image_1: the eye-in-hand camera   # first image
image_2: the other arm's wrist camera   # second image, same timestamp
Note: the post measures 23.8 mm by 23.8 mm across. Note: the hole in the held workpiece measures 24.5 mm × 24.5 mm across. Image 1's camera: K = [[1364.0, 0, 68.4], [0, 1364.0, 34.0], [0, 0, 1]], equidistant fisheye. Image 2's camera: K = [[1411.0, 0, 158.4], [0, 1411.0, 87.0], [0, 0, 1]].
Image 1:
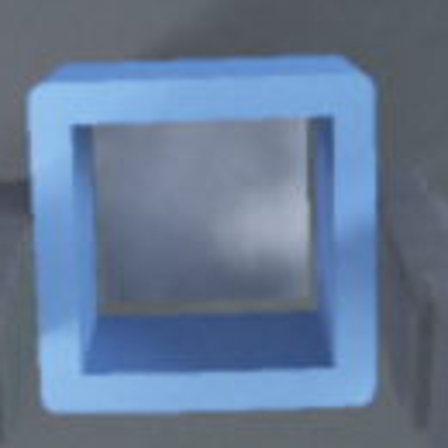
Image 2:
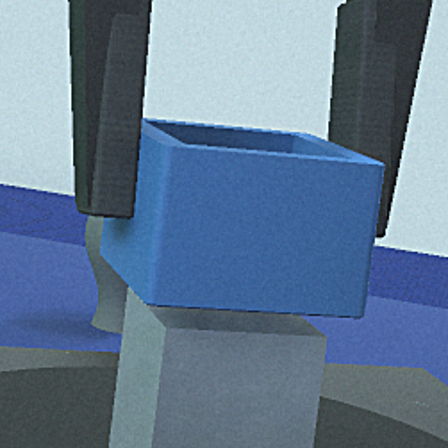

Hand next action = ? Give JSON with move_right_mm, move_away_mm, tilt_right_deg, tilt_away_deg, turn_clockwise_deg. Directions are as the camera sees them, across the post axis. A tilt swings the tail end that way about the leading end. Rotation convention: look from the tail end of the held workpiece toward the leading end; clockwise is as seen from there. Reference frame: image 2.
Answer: {"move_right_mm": 0.3, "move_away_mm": -0.1, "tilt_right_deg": 0, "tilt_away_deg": 0, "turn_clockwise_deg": 0}
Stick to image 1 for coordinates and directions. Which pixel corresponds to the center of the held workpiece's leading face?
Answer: (204, 206)
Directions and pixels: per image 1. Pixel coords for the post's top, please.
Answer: (202, 198)
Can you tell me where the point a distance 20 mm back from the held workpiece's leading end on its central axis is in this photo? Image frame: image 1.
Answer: (205, 244)
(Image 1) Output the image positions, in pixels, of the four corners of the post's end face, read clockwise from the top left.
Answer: (92, 96), (305, 90), (308, 297), (100, 303)
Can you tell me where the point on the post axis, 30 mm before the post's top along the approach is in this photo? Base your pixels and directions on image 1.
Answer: (202, 257)
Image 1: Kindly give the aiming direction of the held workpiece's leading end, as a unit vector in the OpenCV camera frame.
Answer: [0.09, -0.06, 0.99]
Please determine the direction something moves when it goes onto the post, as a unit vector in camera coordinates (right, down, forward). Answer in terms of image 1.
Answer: [0.09, -0.06, 0.99]
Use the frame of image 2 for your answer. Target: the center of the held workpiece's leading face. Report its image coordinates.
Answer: (225, 284)
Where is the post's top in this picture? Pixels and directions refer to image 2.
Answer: (223, 310)
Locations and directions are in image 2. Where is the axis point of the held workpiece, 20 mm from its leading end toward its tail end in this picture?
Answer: (242, 151)
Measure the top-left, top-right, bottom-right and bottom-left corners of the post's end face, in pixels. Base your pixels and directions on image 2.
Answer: (128, 285), (274, 295), (327, 336), (165, 327)
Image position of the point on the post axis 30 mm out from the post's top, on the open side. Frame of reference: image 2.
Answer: (249, 109)
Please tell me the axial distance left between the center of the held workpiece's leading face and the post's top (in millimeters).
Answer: 3.9 mm
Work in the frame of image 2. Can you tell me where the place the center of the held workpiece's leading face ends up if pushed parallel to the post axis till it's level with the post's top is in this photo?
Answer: (222, 310)
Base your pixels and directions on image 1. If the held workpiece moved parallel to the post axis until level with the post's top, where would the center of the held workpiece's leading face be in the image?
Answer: (204, 199)
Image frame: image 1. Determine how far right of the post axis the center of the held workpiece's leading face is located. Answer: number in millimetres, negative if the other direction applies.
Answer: 0.2
